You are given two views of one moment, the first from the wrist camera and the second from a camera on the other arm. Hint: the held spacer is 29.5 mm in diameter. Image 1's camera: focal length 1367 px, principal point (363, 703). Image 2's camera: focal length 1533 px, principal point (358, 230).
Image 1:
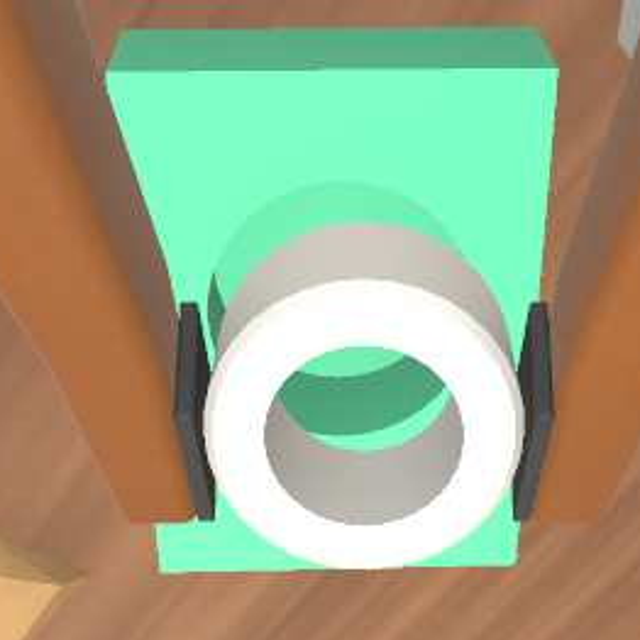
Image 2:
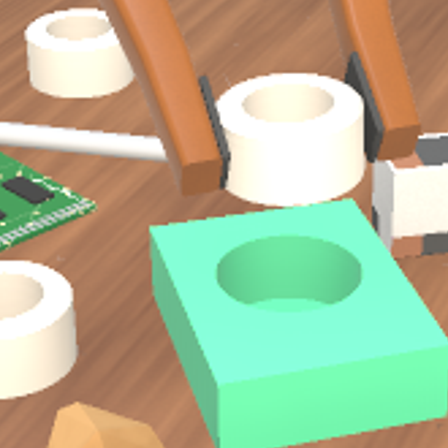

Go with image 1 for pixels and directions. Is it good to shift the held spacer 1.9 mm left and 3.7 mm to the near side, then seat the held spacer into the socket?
Not yet. That move goes the wrong way. Tilt the held spacer's rear end 2° right, pivoting on its leading end. Shift the held spacer 1.9 mm left and 3.7 mm to the far side. Then slide it straight in.
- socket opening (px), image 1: (341, 316)
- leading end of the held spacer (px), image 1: (363, 368)
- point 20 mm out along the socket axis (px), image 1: (347, 396)
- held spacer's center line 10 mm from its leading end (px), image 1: (363, 414)
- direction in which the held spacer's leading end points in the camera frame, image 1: [0.00, -0.63, 0.78]
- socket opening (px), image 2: (289, 272)
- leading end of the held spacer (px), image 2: (291, 170)
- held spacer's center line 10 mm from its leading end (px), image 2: (289, 125)
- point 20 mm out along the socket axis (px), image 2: (289, 186)
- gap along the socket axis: 21.6 mm
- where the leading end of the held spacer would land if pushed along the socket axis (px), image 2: (291, 261)
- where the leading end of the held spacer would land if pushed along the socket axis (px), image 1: (355, 283)
